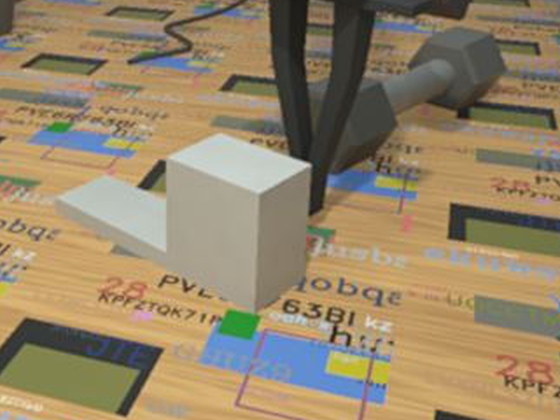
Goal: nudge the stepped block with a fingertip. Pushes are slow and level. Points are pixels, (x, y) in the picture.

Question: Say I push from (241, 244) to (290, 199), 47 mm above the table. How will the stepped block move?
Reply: It slides, and turns counterclockwise by about 20° (seen from above).
